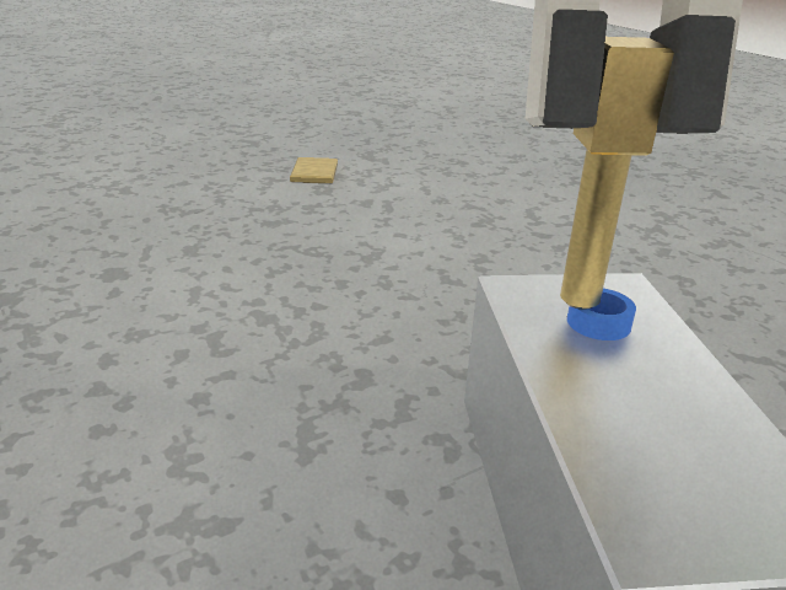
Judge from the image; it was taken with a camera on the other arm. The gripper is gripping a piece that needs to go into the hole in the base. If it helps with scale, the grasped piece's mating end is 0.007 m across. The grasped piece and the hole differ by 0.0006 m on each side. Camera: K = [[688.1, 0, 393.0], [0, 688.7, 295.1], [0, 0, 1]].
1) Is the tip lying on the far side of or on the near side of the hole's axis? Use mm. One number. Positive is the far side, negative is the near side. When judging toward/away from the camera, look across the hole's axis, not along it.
-1.6
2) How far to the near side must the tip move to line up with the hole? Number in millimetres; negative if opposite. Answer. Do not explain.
-1.6
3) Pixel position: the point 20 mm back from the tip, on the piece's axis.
(600, 195)
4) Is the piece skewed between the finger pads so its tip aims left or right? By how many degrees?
0 degrees
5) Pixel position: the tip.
(579, 301)
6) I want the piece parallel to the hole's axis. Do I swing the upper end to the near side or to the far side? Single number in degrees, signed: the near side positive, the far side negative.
0
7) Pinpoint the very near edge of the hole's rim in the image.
(601, 313)
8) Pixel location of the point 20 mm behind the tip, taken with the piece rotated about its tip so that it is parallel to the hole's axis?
(600, 195)
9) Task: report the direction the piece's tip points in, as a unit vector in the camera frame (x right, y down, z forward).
[-0.04, 0.87, 0.50]
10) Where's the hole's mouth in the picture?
(603, 302)
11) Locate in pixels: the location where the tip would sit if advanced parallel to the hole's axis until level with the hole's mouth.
(579, 302)
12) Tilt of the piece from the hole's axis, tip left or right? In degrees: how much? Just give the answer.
0 degrees
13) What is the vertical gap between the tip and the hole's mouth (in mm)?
0.2
